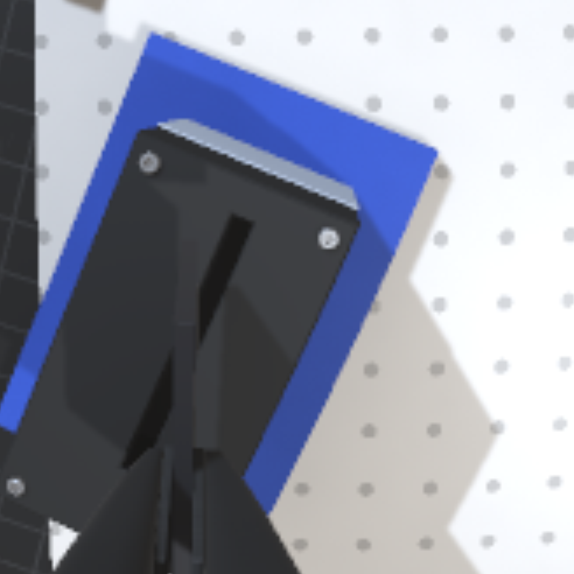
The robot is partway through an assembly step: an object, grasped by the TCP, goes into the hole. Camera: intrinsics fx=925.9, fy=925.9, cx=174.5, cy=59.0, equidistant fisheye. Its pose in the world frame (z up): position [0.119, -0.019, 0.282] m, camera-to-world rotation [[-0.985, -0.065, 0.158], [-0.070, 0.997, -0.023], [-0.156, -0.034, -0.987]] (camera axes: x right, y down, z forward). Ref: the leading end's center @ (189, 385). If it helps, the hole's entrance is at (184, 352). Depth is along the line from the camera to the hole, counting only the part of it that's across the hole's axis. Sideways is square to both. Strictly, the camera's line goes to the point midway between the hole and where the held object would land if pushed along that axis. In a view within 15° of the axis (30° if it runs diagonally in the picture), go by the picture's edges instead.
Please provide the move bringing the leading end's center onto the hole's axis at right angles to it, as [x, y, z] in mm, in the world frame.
[3.0, -4.1, 0.0]

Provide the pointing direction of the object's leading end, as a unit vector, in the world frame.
[0.13, -0.03, -0.99]

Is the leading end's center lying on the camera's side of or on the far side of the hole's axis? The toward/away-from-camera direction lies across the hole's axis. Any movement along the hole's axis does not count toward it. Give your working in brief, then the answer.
Leading end at (189, 385), hole at (184, 352)
Gap along the axis ≈ 11.5 mm
Pushed straight in, it lands at (196, 370)
Its miss has a component of 11.4 px away from the camera
Scale that way ≈ 4.05 px/mm
Offset = 11.4 / 4.05 = 2.8 mm
Final answer: far side

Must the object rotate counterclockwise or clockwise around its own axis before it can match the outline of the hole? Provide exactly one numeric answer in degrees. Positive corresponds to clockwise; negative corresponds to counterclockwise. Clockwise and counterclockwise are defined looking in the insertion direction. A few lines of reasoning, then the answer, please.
Across its leading end, its midline runs from (181, 385) to (196, 385)
Matched to the hole, that would run from (182, 382) to (195, 388)
So it's rolled about 22° counterclockwise
Final answer: 22

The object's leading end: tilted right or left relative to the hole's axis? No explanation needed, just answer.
left

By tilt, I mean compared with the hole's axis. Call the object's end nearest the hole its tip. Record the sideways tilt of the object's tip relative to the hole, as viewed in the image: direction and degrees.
Left, 8°

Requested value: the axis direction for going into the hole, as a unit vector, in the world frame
[0.00, 0.00, -1.00]
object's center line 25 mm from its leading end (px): (186, 430)
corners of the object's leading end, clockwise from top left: (182, 239), (198, 239), (194, 516), (180, 516)
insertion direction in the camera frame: [0.16, 0.03, 0.99]
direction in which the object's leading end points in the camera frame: [0.03, -0.01, 1.00]
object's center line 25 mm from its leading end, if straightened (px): (170, 424)
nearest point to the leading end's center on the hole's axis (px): (176, 366)
